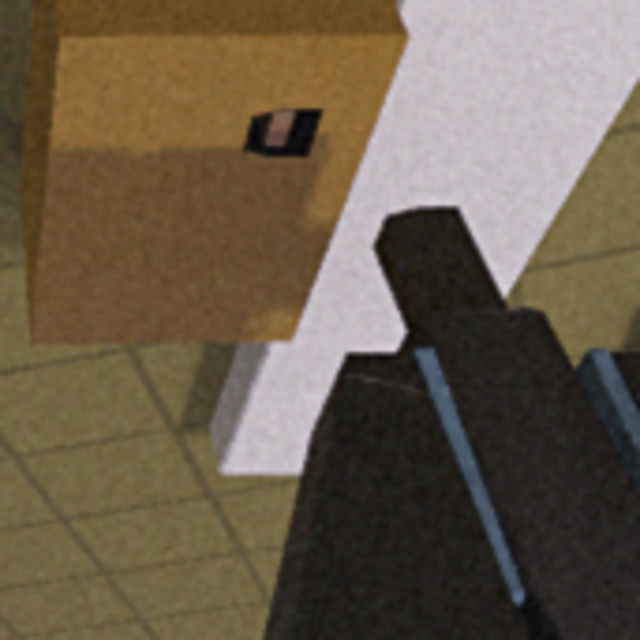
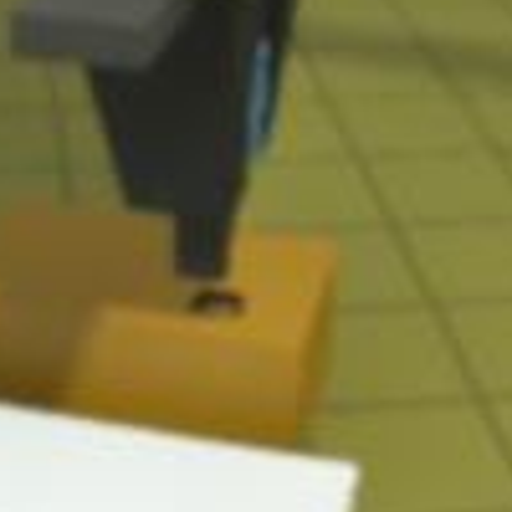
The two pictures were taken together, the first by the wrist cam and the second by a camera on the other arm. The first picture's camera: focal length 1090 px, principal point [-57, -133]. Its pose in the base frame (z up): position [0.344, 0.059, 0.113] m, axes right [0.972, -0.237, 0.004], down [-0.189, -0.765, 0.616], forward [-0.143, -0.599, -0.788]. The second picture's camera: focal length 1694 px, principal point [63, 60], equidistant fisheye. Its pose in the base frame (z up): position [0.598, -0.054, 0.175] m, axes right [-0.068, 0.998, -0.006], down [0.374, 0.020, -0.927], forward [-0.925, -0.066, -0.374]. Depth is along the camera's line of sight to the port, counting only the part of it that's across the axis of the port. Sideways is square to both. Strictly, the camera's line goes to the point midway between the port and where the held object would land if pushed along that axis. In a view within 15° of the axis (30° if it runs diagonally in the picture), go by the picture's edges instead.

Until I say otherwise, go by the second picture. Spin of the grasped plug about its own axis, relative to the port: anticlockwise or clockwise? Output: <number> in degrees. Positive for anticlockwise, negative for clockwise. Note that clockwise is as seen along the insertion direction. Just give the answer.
0

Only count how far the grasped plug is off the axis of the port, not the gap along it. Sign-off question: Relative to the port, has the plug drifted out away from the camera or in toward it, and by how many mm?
In toward the camera, 10.3 mm

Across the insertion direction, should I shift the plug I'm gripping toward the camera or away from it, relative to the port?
I should shift it away from the camera.
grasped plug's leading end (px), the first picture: [411, 228]
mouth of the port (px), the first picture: [281, 133]
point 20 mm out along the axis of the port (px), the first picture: [332, 298]
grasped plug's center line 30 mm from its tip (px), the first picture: [556, 547]
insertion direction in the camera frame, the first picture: [0.00, -0.62, 0.79]
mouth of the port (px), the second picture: [218, 302]
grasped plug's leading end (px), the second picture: [204, 268]
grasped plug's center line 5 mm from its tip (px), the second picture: [205, 241]
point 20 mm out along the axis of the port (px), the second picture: [222, 193]
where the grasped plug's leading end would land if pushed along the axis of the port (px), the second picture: [202, 334]
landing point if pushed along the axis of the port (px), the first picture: [375, 134]

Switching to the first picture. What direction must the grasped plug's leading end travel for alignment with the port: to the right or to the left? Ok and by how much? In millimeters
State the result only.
left, 9.6 mm

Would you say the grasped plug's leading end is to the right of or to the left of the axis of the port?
right
